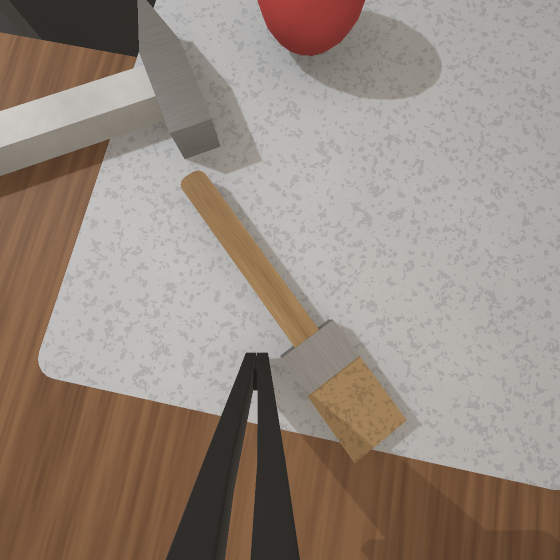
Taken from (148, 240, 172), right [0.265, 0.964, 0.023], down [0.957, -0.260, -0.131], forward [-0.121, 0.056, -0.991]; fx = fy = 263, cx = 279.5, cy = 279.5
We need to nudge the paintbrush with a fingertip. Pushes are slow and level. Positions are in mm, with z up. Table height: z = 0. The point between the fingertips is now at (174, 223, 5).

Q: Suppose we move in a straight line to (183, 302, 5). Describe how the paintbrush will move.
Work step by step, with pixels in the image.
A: The push goes from (257, 363) to (384, 343).
In the image, it goes mostly right.
The center of mass is at (295, 324).
The push's line passes below the center of mass.
Pushing right, below the center of mass, turns it counterclockwise.
Answer: It slides, and turns counterclockwise by about 30° (seen from above).
